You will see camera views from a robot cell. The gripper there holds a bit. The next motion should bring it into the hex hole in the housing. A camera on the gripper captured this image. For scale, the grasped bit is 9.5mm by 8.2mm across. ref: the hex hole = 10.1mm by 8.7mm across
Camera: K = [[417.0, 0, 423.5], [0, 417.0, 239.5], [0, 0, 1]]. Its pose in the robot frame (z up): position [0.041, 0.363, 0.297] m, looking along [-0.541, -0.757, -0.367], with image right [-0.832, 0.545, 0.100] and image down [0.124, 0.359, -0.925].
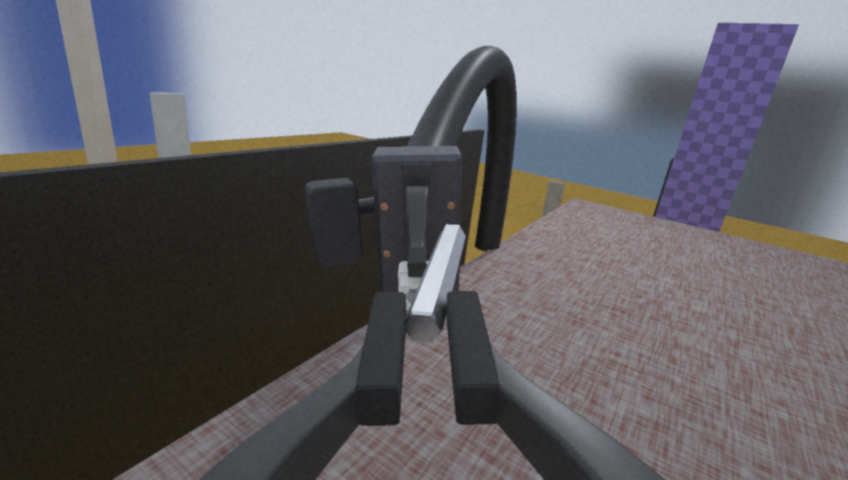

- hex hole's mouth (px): [416, 297]
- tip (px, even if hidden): [452, 235]
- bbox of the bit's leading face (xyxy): [442, 225, 463, 244]
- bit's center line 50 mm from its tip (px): [432, 297]
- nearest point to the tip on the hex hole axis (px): [415, 332]
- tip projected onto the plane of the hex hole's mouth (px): [448, 211]
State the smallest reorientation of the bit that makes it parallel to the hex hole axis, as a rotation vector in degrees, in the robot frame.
[-1, 0, 11]
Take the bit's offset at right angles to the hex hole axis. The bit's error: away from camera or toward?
Toward the camera.
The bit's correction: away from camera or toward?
Away from the camera.
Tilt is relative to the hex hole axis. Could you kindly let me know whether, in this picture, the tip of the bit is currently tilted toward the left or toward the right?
The tip is tilted toward the right.
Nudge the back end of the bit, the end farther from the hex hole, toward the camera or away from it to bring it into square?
Away from it
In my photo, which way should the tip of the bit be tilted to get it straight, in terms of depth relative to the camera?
Toward the camera
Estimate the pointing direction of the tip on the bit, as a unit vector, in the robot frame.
[-0.68, -0.73, -0.01]
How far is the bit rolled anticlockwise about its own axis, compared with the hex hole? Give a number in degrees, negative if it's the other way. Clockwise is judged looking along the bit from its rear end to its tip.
0
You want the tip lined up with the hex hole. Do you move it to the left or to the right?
left
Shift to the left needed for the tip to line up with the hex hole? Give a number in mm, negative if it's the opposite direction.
+17
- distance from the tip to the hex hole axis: 45 mm
